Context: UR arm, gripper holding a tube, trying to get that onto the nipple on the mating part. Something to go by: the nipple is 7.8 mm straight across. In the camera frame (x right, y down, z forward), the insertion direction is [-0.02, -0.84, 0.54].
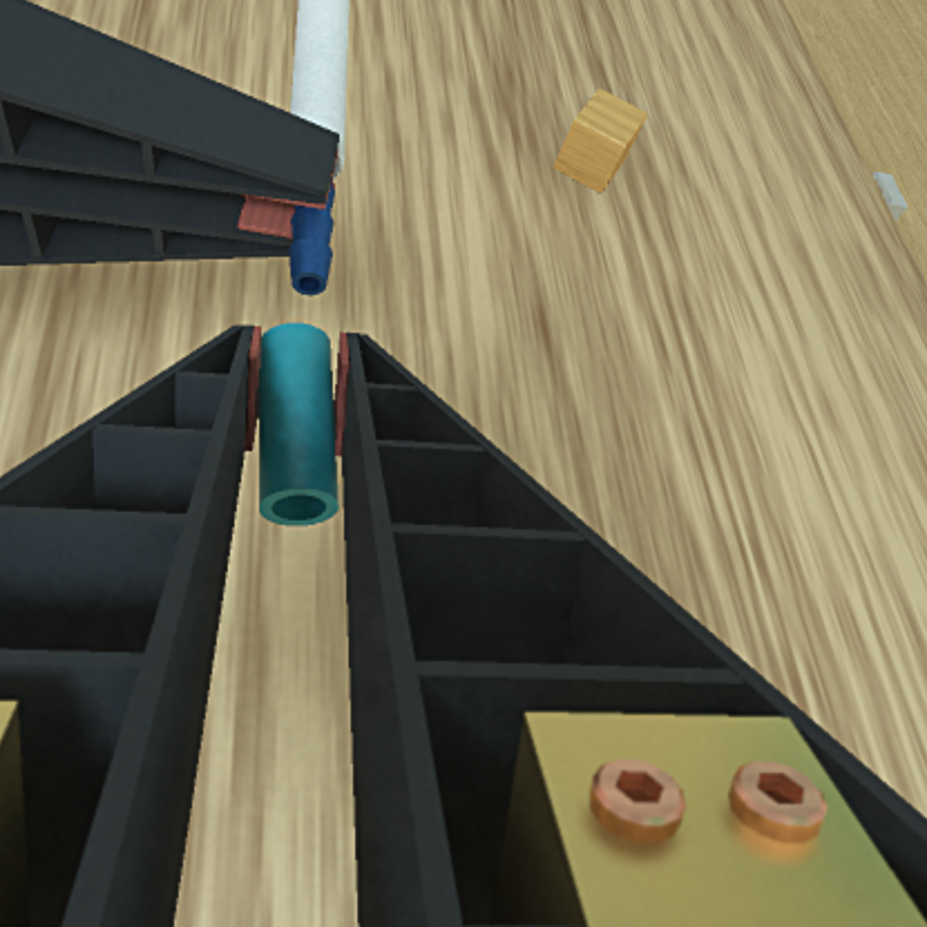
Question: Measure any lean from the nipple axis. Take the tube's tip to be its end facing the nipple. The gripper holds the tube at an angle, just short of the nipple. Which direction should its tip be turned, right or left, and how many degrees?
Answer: Right, 4 degrees

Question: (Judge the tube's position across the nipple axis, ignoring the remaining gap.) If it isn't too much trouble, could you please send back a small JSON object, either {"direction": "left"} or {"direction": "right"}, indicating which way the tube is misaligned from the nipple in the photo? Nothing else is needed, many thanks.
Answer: {"direction": "left"}

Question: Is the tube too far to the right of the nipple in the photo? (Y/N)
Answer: N

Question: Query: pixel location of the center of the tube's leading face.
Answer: [294, 343]

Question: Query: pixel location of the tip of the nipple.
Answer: [309, 284]

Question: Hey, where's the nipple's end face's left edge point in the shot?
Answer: [291, 282]

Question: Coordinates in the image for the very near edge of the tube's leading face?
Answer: [296, 321]

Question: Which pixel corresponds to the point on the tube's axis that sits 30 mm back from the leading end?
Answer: [299, 503]

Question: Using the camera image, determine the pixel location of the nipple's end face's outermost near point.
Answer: [309, 272]

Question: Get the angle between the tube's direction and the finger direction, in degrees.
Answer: 35 degrees

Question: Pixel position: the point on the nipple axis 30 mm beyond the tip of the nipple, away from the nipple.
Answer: [301, 430]

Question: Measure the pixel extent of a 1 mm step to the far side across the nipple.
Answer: 3.9

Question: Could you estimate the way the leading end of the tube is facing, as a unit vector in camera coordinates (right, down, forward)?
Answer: [-0.09, -0.84, 0.53]

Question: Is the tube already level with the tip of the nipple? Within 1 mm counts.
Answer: no

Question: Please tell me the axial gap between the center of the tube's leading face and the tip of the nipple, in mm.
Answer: 12.3 mm

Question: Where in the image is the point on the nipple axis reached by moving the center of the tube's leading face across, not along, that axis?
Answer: [306, 341]

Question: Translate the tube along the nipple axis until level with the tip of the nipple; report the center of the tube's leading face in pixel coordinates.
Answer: [298, 287]
